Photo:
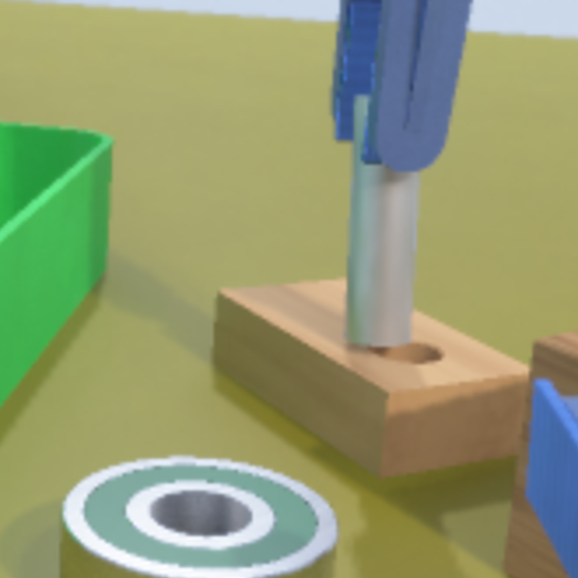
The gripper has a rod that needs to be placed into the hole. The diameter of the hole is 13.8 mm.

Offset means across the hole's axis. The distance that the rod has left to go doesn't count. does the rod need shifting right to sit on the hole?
yes
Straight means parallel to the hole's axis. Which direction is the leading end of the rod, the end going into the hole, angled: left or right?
right
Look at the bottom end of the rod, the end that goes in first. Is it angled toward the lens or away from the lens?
toward
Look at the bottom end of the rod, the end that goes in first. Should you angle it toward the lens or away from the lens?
away
